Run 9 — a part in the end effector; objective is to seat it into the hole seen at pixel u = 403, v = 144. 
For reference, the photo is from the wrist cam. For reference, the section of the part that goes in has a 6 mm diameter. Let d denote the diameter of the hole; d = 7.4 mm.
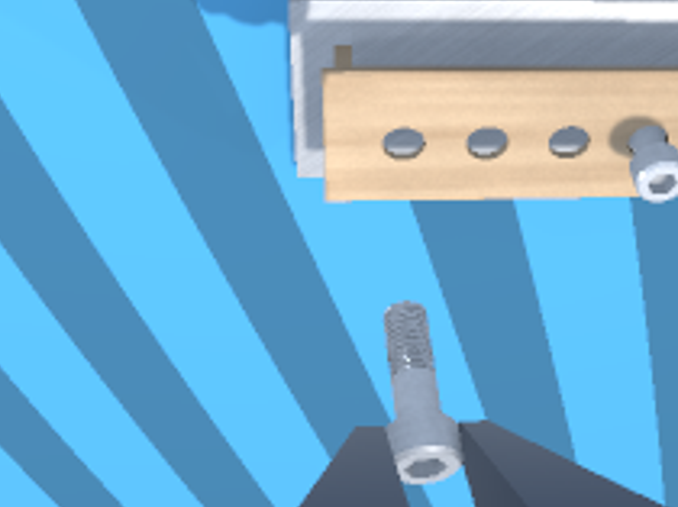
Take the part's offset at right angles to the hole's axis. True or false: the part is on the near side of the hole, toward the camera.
True

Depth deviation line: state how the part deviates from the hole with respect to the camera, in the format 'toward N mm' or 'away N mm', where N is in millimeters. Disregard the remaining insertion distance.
toward 8.7 mm

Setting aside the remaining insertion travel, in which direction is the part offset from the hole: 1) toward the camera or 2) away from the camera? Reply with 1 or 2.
1

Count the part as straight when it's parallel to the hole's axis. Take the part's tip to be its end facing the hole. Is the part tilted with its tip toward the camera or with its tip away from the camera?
It's tilted 3° with its tip toward the camera.

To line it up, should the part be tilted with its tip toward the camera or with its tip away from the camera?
Tilt it 3° with its tip away from the camera.

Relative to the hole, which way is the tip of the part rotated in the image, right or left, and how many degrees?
Left, 4 degrees

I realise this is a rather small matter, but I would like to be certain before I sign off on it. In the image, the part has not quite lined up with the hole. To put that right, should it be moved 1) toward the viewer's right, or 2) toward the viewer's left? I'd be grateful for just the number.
1

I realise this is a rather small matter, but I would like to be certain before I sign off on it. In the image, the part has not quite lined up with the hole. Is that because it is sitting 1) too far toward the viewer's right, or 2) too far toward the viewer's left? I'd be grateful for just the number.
2

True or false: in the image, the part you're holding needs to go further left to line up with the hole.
False
